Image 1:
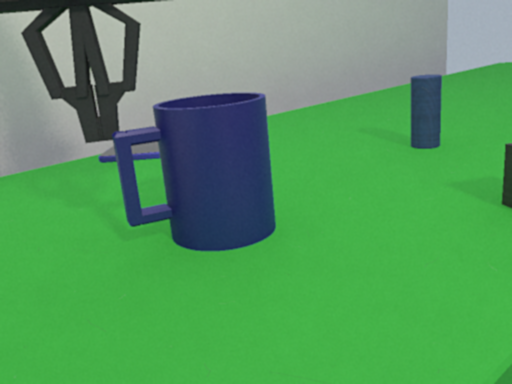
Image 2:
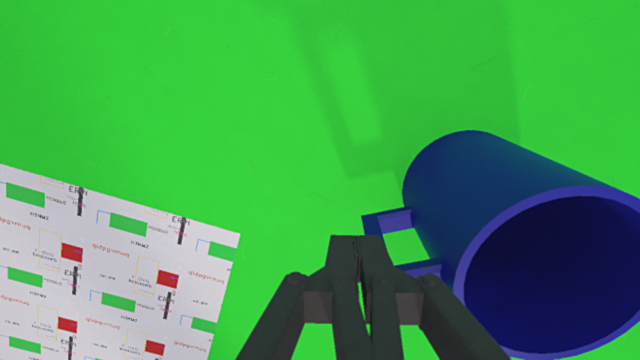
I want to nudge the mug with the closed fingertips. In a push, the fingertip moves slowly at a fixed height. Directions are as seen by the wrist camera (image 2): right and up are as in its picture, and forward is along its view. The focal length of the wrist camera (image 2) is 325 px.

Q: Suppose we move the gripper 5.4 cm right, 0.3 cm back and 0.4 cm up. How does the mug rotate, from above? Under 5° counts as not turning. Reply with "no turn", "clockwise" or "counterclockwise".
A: clockwise

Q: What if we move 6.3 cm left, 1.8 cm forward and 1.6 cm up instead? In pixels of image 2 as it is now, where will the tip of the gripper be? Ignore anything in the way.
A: (216, 207)

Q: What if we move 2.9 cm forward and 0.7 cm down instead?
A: (349, 250)

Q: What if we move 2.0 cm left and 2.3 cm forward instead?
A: (308, 238)

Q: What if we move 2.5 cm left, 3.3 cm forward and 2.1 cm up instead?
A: (299, 194)

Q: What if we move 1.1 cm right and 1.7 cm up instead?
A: (382, 207)

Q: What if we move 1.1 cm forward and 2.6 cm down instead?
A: (352, 300)

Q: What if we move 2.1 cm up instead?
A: (354, 196)

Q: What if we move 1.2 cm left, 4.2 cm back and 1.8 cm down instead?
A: (327, 344)
